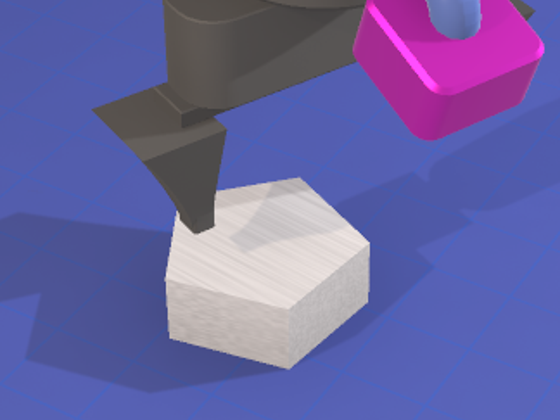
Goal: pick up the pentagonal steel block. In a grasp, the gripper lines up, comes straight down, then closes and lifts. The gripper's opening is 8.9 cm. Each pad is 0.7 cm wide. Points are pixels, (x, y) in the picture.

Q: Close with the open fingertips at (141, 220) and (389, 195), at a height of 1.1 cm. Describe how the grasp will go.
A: It slips out as the fingers close.
